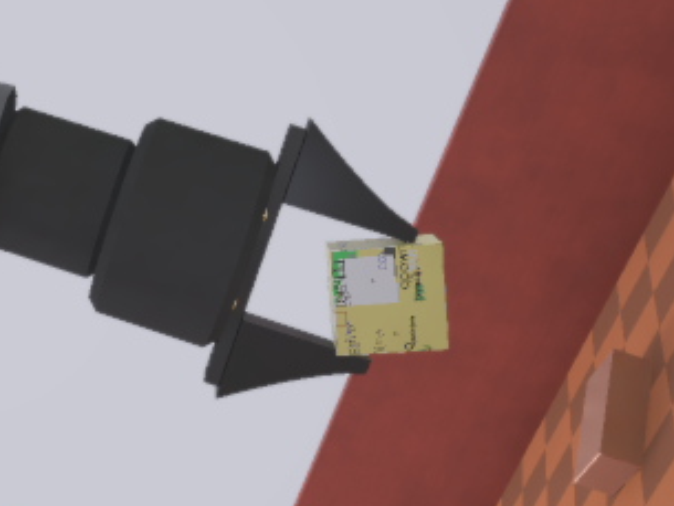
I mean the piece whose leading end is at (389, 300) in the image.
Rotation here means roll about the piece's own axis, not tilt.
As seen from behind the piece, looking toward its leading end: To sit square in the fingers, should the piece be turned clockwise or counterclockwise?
counterclockwise

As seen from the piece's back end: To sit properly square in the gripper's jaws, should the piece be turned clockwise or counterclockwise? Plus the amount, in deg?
counterclockwise, 23°
